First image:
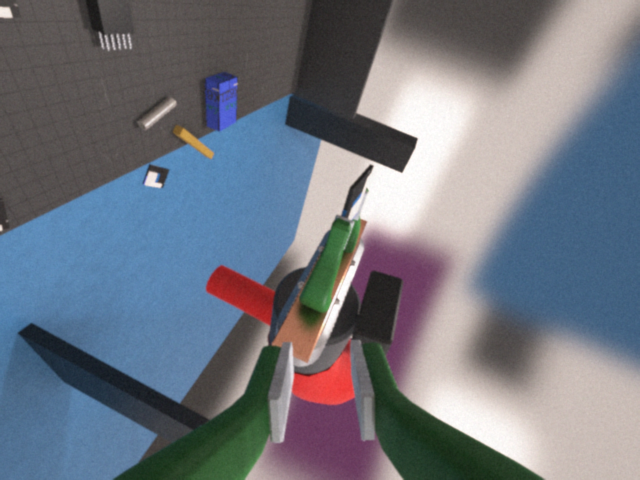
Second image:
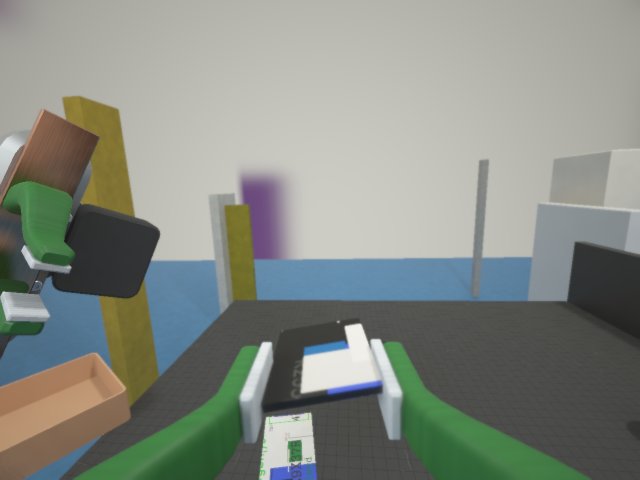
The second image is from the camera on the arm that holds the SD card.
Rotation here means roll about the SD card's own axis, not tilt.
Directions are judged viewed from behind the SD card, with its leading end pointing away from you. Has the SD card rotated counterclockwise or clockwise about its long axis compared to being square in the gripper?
Counterclockwise
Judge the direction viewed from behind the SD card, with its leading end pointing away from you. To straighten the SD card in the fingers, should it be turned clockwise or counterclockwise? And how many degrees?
8 degrees clockwise
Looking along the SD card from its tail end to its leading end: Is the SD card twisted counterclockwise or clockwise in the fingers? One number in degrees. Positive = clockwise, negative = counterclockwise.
-8
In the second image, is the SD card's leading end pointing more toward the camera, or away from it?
Away
